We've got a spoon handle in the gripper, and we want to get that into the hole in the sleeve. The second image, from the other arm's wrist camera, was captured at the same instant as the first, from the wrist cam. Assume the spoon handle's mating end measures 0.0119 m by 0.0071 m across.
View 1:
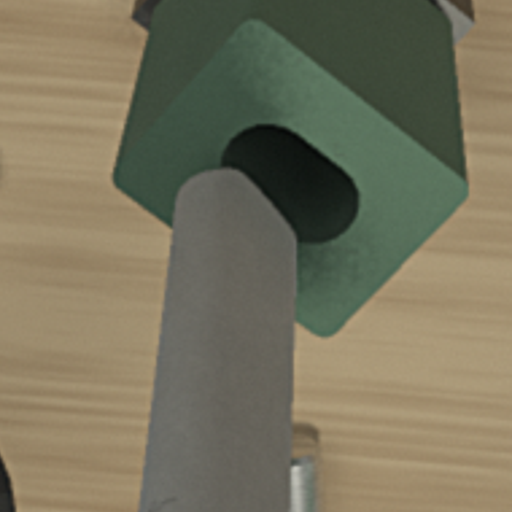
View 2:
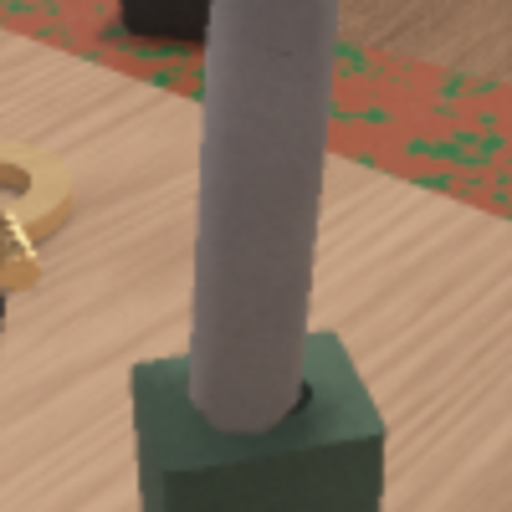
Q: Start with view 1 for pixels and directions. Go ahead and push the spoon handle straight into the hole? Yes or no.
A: No. Swing the spoon handle's tail end 5° toward the camera, pivoting on its leading end. Turn it 12° counterclockwise, as seen from its tail end. Shift the spoon handle 4.2 mm right and 1.9 mm toward the camera. Then push it straight in.
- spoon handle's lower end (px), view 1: (238, 201)
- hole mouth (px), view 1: (290, 184)
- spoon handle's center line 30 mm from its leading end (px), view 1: (222, 413)
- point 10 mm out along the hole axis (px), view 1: (286, 237)
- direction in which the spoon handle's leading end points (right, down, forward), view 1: [0.01, -0.52, 0.85]
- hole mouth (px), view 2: (254, 397)
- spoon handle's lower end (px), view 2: (241, 419)
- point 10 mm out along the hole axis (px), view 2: (252, 323)
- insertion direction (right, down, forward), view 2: [0.04, 0.88, 0.48]
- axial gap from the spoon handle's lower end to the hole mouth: 0.5 mm
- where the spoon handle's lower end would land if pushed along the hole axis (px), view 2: (241, 423)
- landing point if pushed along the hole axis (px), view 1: (238, 199)
